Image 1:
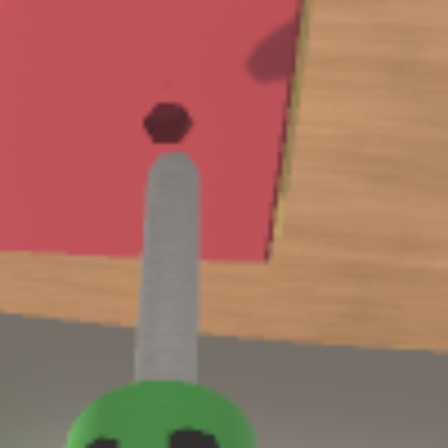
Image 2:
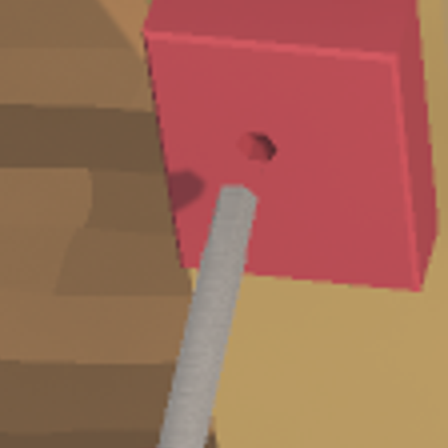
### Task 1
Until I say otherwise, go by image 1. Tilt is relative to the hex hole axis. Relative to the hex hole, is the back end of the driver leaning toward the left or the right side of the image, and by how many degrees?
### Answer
Toward the left side, 4 degrees
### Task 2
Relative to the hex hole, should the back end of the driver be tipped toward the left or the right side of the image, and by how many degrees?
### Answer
Toward the right side, 4 degrees
